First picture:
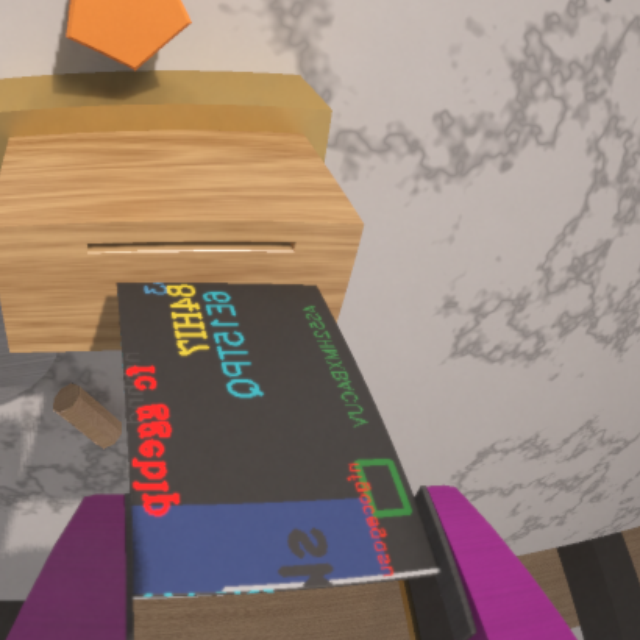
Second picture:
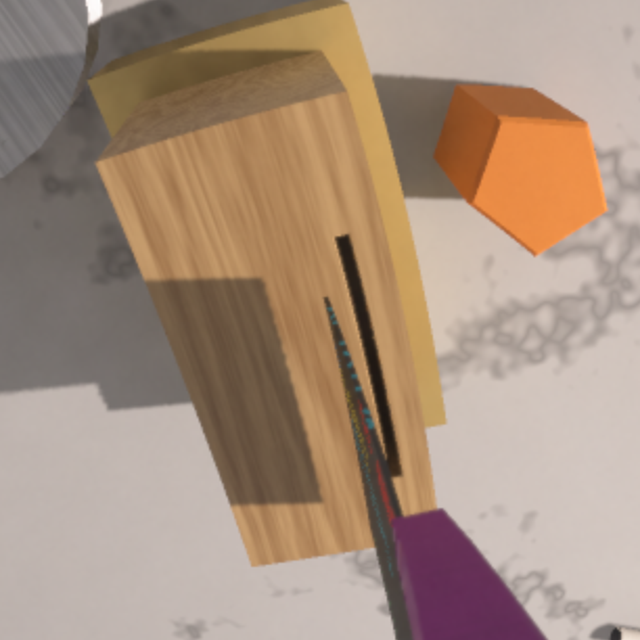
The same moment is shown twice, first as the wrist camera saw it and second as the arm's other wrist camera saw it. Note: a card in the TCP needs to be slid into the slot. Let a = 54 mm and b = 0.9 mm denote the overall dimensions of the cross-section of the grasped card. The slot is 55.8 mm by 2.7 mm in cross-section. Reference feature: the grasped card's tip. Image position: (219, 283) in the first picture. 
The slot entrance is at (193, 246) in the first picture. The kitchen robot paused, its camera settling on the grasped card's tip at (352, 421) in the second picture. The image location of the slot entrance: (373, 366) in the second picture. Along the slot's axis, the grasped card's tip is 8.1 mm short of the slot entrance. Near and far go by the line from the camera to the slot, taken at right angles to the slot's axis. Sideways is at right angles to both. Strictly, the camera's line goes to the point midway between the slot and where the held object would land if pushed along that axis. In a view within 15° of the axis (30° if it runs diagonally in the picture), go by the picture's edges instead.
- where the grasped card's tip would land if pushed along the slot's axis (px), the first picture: (215, 265)
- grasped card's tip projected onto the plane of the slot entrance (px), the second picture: (349, 399)
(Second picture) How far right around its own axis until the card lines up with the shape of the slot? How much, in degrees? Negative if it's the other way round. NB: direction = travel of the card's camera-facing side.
-1.6
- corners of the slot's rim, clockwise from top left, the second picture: (334, 237), (348, 234), (401, 476), (390, 478)
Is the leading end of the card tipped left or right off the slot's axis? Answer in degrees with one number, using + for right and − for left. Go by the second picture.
-5.3
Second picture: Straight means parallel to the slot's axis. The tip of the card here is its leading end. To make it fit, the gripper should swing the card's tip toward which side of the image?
Right
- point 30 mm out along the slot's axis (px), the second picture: (390, 456)
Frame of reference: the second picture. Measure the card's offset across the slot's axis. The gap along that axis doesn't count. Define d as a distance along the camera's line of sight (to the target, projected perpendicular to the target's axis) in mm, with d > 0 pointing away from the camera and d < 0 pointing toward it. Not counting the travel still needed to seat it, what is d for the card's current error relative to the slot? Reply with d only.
6.6
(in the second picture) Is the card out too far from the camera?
Yes
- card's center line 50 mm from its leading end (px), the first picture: (262, 425)
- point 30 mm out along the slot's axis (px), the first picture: (210, 323)
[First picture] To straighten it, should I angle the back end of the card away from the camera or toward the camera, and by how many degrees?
Away from the camera, 4.8 degrees
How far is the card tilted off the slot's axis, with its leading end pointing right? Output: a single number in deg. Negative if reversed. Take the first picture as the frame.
-2.2
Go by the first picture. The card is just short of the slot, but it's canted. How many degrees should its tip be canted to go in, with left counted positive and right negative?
-2.2°
